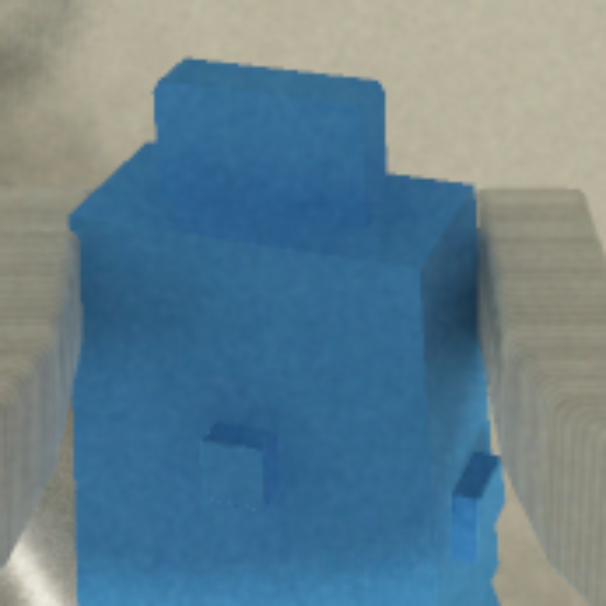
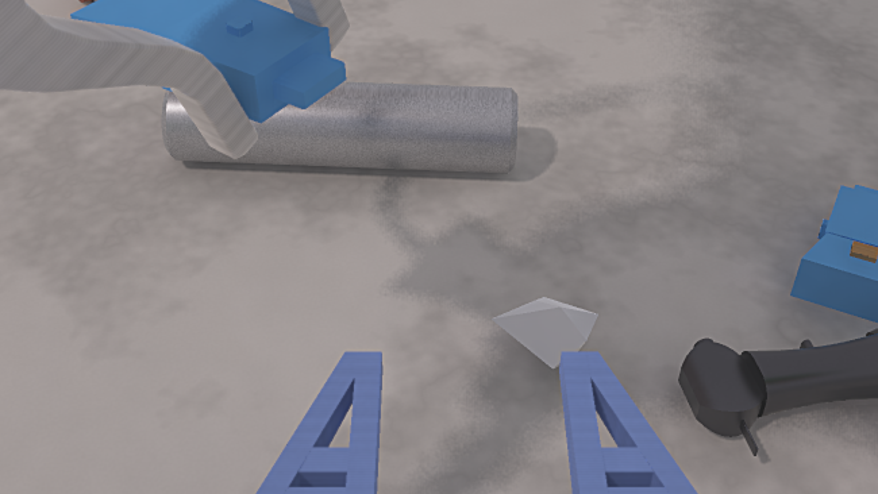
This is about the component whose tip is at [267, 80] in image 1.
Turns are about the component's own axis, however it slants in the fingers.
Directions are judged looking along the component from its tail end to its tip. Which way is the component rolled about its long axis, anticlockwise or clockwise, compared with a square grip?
Anticlockwise
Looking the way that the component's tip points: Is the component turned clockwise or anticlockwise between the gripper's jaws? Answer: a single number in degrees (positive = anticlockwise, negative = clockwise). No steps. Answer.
+22
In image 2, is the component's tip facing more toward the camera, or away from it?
Toward
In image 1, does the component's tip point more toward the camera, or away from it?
Toward
